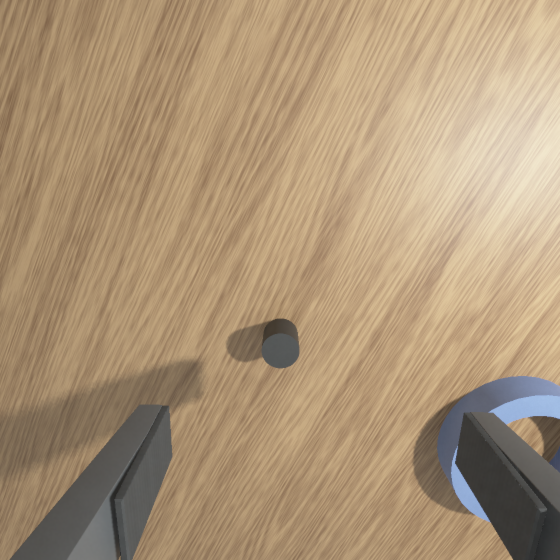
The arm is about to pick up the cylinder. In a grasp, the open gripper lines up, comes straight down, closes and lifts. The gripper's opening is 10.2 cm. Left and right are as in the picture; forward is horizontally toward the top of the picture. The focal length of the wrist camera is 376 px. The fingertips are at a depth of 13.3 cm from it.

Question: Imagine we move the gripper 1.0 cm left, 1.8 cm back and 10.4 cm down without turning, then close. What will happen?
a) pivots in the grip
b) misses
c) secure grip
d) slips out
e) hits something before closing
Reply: c

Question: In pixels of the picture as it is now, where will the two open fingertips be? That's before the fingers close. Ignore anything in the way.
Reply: [204, 348] and [365, 352]
